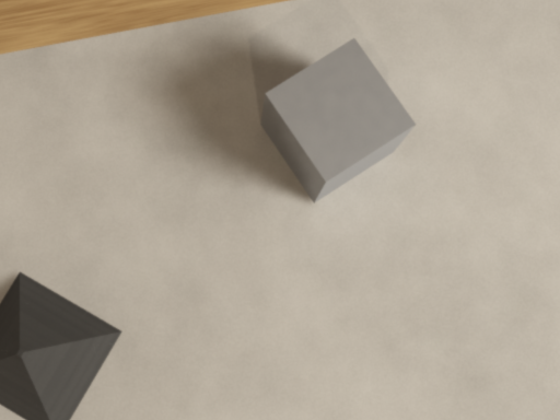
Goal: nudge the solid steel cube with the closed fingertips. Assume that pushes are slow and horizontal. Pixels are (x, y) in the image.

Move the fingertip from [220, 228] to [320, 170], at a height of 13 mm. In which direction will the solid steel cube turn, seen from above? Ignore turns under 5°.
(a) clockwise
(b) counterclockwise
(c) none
b
